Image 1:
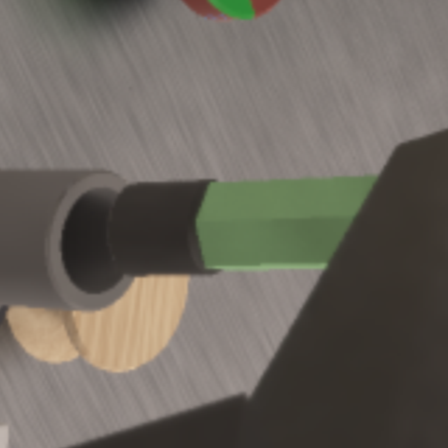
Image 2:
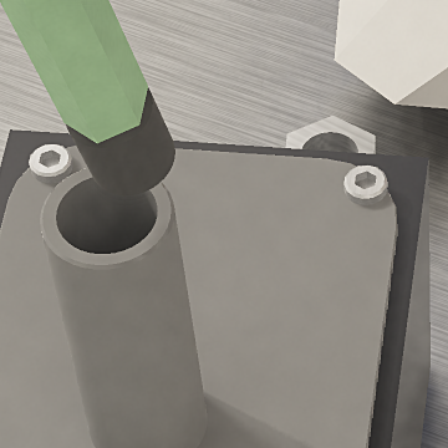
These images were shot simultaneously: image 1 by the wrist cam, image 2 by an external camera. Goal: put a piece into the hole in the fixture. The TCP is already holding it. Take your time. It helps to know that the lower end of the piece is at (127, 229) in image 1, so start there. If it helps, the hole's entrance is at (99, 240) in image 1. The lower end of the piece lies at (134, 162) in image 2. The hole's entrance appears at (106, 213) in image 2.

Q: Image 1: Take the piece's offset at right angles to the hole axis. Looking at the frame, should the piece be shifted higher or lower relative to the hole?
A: Lower
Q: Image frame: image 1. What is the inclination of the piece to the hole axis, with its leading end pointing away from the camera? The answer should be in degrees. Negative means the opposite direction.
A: -11
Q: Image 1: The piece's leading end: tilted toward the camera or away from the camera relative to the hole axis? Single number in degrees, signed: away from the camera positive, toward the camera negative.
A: -11
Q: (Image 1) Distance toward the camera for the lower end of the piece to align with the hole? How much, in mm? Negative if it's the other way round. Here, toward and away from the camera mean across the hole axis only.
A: -4.3
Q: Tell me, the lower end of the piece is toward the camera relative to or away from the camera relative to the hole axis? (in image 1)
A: Toward
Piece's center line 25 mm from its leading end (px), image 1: (317, 223)
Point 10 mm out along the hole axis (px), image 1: (159, 242)
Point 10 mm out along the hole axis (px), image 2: (96, 161)
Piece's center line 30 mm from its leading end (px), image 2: (61, 13)
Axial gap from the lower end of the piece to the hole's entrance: 8.9 mm
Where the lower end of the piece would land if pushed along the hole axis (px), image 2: (143, 209)
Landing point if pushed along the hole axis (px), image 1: (74, 227)
